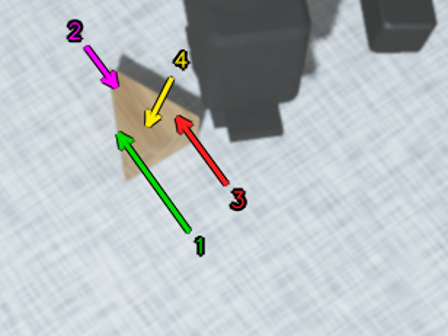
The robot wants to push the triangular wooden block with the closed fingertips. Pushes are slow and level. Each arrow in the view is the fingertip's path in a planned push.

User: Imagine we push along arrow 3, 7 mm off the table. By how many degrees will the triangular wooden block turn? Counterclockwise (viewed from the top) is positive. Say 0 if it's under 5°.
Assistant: 38
